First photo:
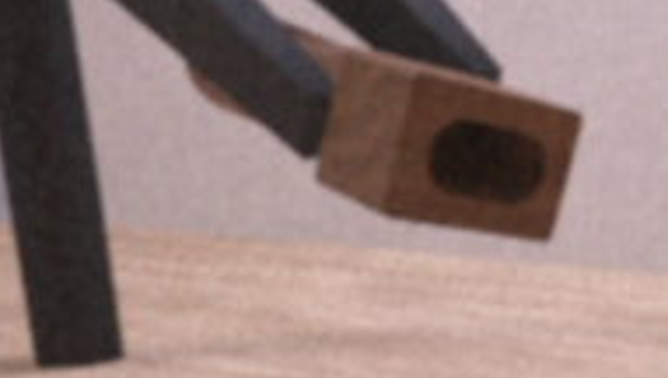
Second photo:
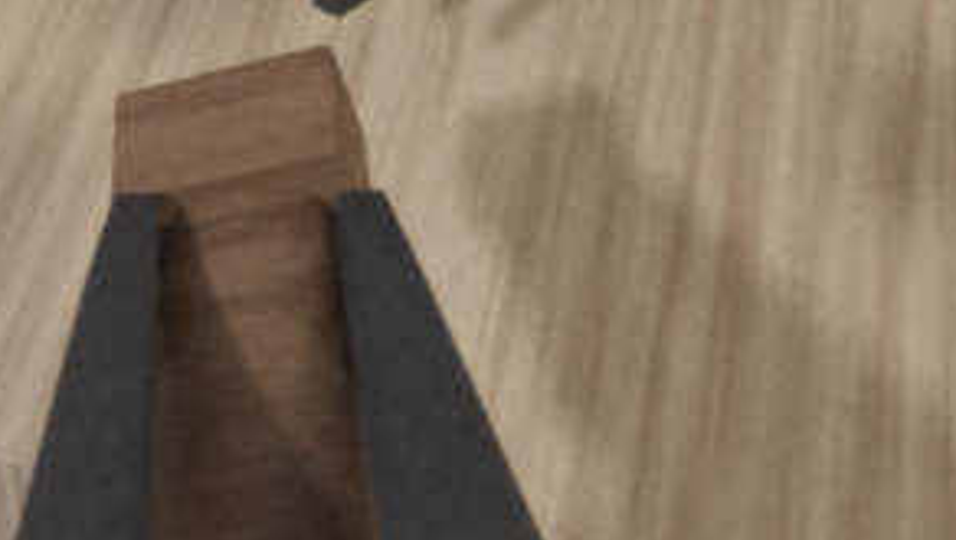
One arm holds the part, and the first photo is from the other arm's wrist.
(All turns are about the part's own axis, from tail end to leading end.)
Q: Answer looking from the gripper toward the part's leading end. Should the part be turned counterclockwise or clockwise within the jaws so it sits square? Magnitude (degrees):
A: clockwise, 18.8°

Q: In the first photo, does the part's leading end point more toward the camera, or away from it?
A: toward

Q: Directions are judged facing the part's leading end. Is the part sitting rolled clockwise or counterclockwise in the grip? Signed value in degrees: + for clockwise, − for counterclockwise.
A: 18.8

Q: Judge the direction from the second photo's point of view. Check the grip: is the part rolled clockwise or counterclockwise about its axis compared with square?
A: counterclockwise
